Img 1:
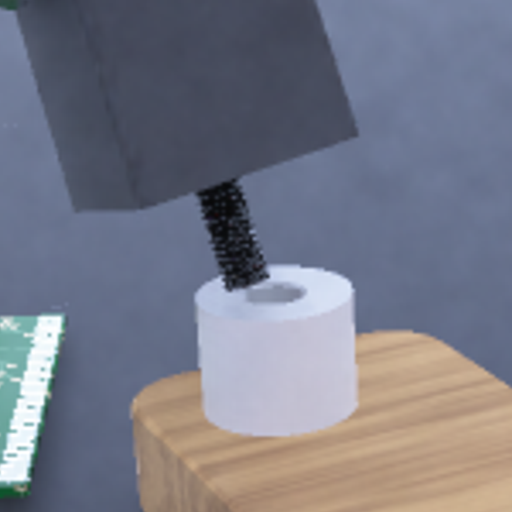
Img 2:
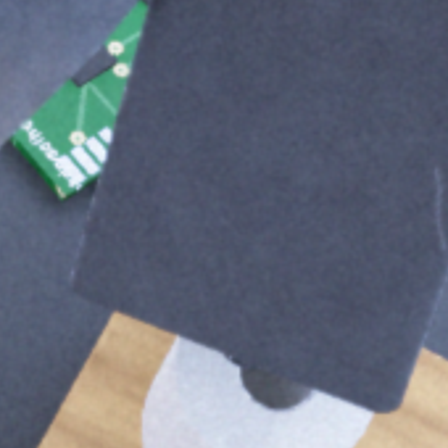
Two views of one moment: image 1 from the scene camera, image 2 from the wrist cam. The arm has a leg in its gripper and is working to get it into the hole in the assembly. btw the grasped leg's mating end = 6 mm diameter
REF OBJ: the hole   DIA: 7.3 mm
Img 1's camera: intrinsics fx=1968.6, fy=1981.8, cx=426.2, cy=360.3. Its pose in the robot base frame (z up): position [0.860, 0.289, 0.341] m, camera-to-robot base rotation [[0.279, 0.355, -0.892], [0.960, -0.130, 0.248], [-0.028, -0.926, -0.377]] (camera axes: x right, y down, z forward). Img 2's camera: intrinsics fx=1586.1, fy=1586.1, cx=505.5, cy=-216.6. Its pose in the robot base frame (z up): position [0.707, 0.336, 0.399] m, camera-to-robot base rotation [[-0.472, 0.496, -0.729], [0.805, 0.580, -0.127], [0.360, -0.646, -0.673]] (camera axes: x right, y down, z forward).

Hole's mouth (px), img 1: (274, 293)
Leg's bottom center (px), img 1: (247, 284)
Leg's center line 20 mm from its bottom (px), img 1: (197, 123)
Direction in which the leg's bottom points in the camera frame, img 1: [0.28, 0.94, 0.20]
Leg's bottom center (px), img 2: (249, 345)
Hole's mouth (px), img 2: (279, 367)
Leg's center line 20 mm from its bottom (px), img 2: (301, 183)
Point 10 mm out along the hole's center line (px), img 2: (309, 322)
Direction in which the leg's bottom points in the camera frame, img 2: [-0.30, 0.84, 0.45]
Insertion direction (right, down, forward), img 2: [-0.36, 0.65, 0.67]
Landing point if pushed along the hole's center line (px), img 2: (244, 353)
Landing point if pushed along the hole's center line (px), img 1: (248, 299)
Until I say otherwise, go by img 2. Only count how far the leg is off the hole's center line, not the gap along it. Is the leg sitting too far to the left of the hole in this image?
Yes
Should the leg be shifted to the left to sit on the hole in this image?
No
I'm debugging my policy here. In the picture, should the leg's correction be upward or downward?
Downward
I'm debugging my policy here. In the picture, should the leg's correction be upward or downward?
Downward
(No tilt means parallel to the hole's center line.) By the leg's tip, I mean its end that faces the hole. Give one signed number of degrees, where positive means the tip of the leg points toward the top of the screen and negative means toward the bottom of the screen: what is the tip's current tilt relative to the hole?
-17
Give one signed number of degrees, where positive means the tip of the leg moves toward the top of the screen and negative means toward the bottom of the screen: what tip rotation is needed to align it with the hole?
17
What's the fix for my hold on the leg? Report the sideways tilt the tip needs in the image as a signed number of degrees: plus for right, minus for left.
-3°
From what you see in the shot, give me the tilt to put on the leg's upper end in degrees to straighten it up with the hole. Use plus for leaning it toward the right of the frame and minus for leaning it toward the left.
3°
